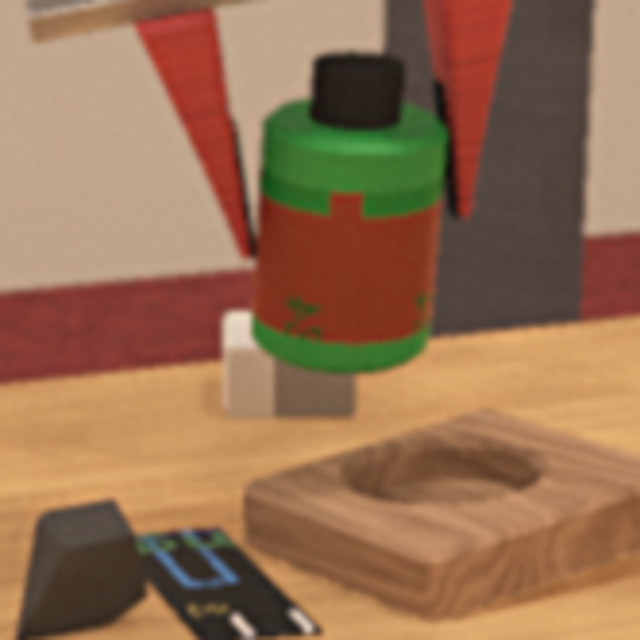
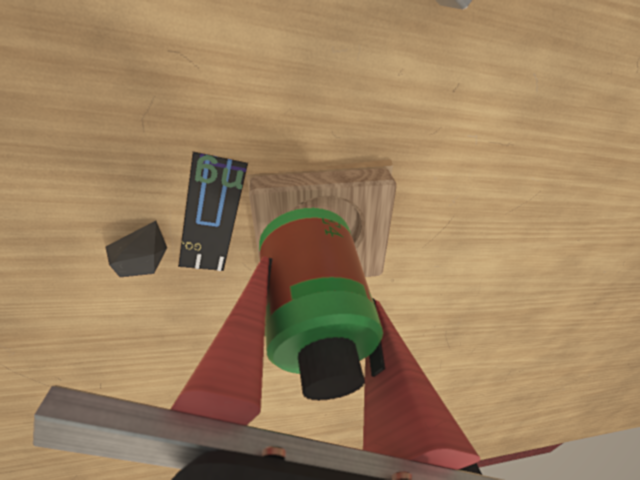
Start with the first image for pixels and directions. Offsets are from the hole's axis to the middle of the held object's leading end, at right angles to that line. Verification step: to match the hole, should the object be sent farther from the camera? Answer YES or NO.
NO

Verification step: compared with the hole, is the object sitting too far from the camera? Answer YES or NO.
YES

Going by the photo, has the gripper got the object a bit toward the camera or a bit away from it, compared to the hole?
A bit away from the camera, 7.2 mm.

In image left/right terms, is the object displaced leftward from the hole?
Yes

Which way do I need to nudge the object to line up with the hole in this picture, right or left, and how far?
Right, 21.5 mm

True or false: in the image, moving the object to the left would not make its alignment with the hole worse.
False

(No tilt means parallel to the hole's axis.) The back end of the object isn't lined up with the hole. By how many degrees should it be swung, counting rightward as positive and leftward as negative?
-7°

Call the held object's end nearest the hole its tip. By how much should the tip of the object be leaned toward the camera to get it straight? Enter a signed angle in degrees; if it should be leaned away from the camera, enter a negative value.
4°
